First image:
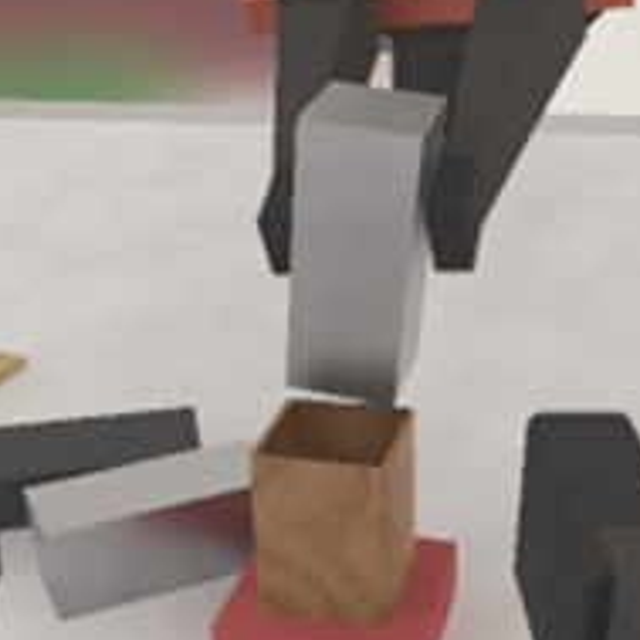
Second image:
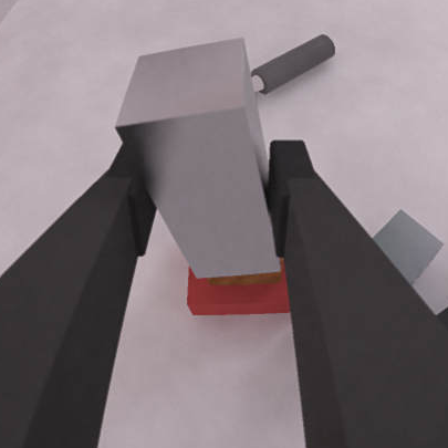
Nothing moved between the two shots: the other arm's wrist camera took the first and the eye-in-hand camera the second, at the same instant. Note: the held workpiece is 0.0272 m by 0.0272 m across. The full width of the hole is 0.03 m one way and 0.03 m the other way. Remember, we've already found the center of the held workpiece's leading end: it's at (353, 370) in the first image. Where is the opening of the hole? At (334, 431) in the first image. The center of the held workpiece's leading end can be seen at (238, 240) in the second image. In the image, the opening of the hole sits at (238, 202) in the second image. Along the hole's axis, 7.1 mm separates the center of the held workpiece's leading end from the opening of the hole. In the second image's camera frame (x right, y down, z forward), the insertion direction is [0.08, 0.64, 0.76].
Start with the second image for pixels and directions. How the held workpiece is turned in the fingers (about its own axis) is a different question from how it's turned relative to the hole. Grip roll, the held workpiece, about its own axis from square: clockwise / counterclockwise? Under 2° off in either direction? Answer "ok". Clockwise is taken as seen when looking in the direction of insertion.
ok
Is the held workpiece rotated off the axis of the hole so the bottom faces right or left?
Right
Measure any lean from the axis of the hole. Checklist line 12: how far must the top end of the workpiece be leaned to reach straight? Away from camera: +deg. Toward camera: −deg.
-6°
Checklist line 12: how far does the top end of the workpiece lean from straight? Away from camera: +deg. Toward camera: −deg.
6°
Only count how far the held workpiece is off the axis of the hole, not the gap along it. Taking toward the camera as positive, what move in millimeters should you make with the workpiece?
-19.8 mm
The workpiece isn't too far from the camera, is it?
No, it isn't.
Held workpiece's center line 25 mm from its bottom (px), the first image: (360, 280)
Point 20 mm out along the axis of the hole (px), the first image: (332, 354)
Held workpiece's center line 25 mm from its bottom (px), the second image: (222, 194)
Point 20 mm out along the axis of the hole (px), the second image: (234, 170)
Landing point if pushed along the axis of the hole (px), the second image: (239, 249)
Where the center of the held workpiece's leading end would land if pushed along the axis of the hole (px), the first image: (353, 396)
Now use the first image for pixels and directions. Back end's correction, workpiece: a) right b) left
b
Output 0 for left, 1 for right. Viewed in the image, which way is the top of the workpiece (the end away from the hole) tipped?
1
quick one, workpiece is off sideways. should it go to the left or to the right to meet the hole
to the left
